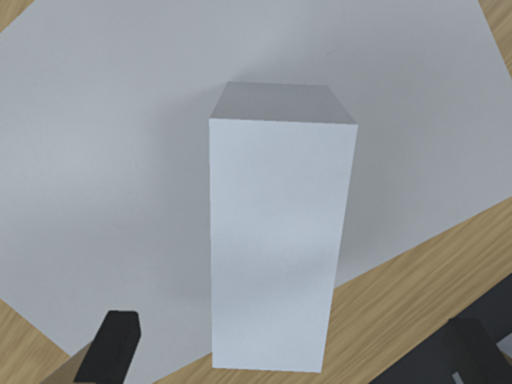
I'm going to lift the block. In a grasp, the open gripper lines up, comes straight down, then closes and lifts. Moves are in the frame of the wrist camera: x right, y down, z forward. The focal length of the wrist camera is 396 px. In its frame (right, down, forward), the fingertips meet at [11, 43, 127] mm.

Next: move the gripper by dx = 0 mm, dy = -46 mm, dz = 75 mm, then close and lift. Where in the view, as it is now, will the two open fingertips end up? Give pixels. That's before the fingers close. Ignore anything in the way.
[182, 185] and [373, 189]

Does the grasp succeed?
Yes

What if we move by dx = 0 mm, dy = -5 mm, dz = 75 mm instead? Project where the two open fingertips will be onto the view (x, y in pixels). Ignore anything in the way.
[183, 264] and [373, 268]

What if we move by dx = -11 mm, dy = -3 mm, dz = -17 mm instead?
[84, 330] and [432, 338]
